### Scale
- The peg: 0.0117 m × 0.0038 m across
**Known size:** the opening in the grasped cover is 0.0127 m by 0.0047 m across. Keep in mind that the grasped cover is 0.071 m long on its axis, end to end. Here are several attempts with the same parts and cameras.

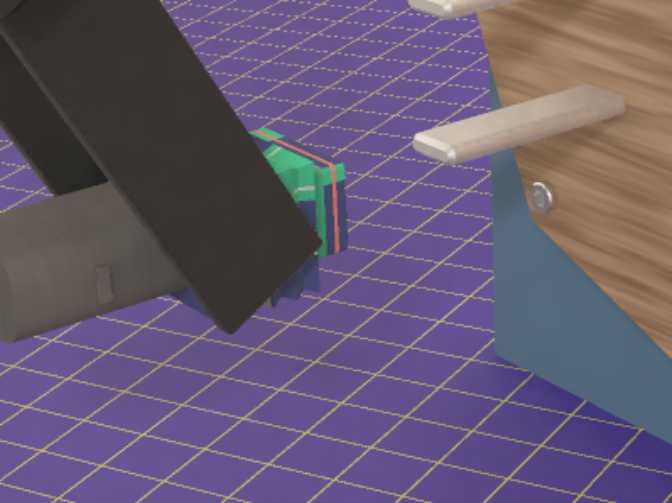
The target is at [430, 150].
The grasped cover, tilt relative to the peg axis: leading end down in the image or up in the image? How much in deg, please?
0°

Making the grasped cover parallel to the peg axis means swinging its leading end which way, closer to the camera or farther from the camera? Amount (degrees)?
0°

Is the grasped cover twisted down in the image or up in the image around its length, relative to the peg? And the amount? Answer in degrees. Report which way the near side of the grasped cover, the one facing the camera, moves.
0°

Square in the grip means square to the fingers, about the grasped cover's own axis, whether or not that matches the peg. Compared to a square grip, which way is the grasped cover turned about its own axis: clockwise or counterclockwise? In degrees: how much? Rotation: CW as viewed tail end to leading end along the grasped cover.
0°

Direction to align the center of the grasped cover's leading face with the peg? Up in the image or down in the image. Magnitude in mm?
0.0 mm

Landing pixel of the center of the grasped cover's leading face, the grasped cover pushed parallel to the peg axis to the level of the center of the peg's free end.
[430, 150]

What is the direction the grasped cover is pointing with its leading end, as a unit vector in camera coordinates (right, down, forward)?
[0.85, -0.25, 0.46]

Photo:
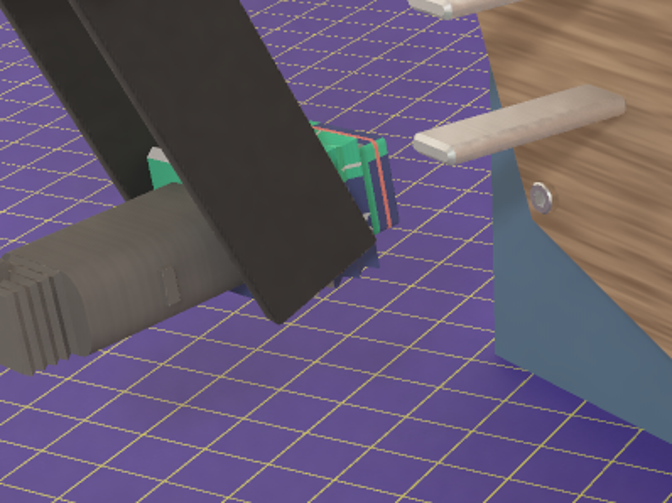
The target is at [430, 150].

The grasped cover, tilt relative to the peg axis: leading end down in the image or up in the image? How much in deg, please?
up, 6°

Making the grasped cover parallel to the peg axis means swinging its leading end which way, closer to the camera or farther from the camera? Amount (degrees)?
closer, 2°

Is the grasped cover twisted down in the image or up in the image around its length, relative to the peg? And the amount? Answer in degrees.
up, 5°

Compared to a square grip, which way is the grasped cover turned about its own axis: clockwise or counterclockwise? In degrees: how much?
counterclockwise, 5°

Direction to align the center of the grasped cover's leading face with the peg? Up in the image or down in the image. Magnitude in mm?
down, 0.8 mm

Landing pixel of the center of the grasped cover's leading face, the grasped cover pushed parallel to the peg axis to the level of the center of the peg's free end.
[434, 144]

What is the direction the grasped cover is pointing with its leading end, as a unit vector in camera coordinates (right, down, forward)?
[0.80, -0.35, 0.49]

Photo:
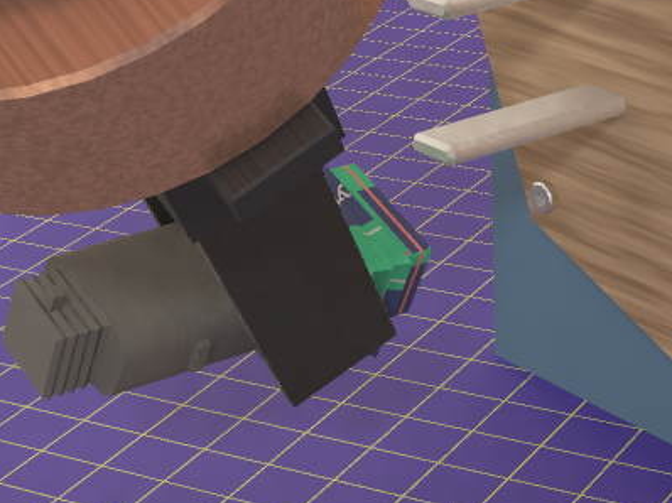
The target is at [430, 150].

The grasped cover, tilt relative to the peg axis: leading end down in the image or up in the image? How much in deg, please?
down, 1°

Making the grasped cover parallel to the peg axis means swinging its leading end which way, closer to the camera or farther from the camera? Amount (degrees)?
closer, 3°

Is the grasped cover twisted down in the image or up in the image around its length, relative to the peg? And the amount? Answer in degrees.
down, 25°

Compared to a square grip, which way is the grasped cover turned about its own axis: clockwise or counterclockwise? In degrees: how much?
0°

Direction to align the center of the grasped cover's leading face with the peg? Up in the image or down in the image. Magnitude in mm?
up, 11.7 mm

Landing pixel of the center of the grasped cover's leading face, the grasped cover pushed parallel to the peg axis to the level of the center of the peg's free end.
[424, 223]

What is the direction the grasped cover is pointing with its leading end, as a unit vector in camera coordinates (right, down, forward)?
[0.83, -0.23, 0.51]

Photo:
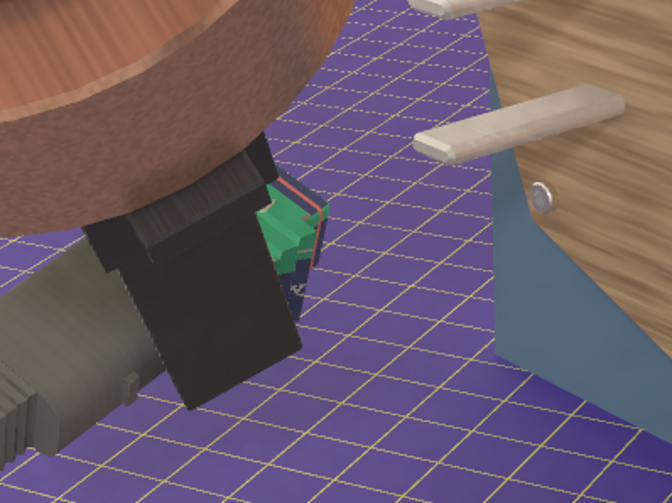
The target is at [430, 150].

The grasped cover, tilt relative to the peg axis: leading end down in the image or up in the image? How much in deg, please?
up, 16°

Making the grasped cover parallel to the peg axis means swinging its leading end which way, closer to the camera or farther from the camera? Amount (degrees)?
closer, 5°

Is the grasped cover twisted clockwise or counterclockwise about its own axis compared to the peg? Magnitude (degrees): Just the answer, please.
clockwise, 26°

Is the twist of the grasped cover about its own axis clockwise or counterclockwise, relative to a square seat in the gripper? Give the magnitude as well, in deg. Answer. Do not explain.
counterclockwise, 6°

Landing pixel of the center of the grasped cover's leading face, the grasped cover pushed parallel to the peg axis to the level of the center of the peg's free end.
[418, 152]

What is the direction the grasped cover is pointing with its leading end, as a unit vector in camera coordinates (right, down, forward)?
[0.69, -0.50, 0.52]

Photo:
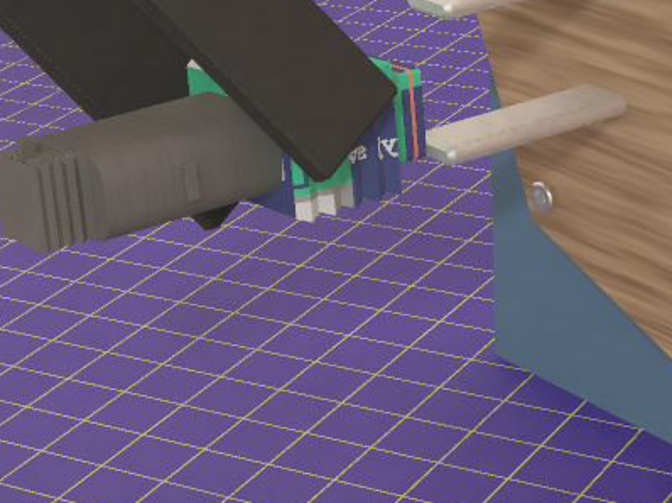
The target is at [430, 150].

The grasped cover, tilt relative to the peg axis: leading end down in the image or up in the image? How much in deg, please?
0°

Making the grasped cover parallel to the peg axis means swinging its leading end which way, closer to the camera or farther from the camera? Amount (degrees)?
0°

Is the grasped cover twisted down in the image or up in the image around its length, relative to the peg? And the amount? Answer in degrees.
up, 4°

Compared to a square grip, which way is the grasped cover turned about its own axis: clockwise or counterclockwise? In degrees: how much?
clockwise, 24°

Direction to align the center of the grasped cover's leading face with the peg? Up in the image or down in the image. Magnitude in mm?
down, 10.4 mm

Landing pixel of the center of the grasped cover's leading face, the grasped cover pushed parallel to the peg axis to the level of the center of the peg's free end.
[414, 91]

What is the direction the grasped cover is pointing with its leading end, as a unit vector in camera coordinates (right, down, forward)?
[0.85, -0.25, 0.46]
